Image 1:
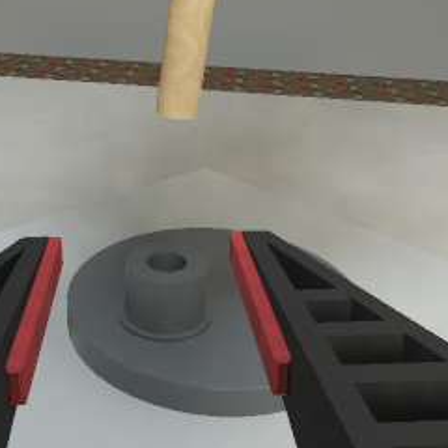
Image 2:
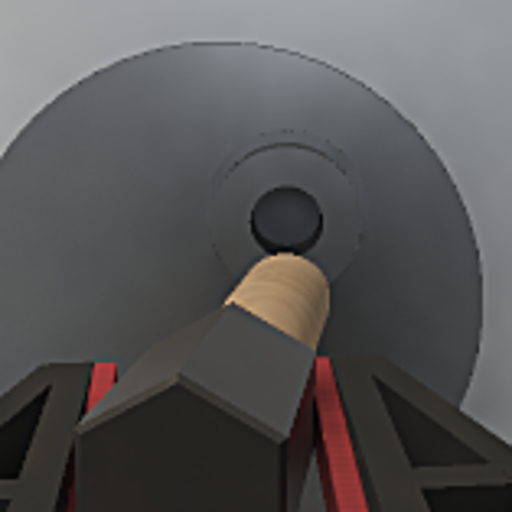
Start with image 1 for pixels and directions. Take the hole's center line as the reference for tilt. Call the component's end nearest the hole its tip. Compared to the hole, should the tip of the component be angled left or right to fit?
Right.
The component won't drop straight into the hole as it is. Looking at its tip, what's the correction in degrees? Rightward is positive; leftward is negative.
+5.2°
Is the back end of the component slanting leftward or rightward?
It slants rightward.
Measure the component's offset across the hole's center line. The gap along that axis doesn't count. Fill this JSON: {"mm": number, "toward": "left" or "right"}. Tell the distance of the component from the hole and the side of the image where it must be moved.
{"mm": 1.2, "toward": "left"}
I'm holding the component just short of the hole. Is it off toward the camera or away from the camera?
It's off away from the camera.
